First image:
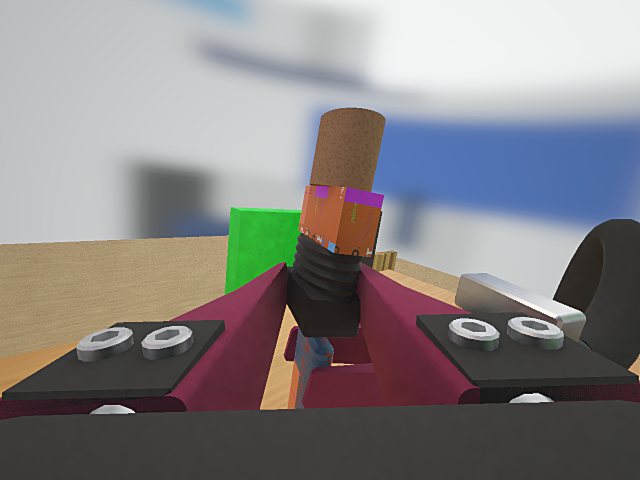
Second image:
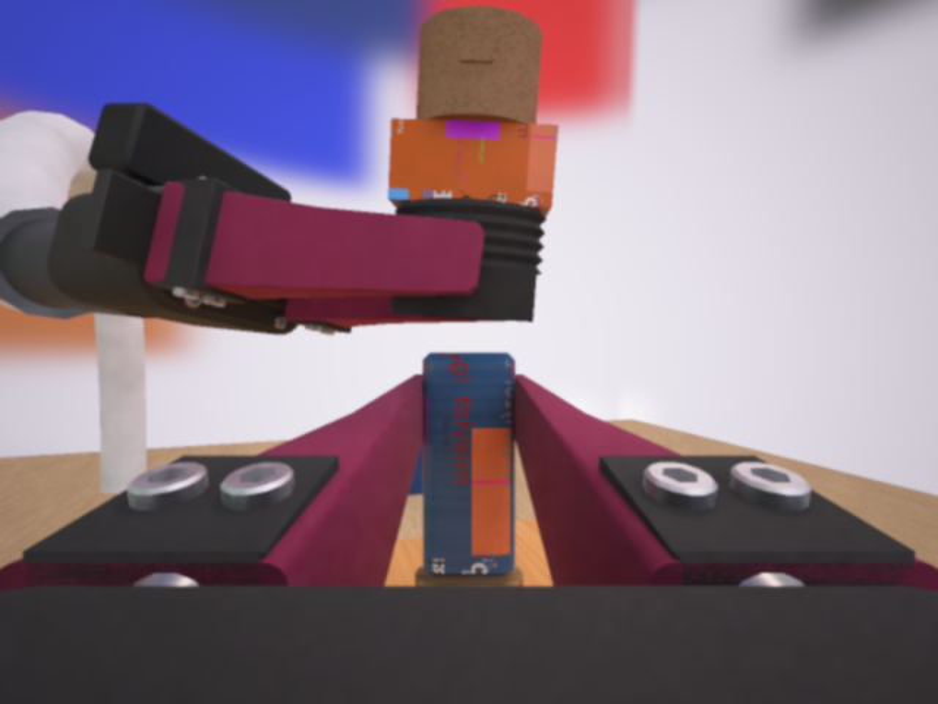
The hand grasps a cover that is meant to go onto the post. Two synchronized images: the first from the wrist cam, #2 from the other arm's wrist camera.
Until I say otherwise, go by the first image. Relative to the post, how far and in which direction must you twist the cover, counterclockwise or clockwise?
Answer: Twist it 3.1° counterclockwise.
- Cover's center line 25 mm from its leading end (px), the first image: (326, 252)
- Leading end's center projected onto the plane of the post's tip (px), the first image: (311, 334)
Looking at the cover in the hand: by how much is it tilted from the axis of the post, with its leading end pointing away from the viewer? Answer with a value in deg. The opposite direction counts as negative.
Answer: -4.8
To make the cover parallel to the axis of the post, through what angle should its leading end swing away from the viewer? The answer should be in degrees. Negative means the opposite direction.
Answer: +4.8
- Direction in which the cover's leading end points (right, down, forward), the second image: [-0.06, 0.99, 0.09]
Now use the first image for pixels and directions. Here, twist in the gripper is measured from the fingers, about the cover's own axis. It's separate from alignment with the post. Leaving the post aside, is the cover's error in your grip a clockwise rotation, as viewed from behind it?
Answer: No
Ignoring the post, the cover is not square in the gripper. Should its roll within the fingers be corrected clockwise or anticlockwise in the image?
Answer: Clockwise
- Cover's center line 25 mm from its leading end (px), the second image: (469, 225)
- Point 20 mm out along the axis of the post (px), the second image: (468, 278)
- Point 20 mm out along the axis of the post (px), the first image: (323, 287)
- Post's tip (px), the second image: (468, 352)
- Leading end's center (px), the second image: (463, 318)
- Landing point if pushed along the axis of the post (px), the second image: (463, 352)
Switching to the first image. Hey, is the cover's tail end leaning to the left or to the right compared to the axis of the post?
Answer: Right
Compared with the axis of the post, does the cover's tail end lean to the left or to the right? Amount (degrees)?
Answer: 1.8° right
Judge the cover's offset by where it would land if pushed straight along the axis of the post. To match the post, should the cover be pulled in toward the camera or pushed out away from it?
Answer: Pushed out
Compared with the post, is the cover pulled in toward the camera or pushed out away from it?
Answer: Pulled in
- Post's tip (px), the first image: (316, 331)
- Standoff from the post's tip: 9.5 mm
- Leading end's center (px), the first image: (315, 313)
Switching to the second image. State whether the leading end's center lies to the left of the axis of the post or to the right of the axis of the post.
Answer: Left
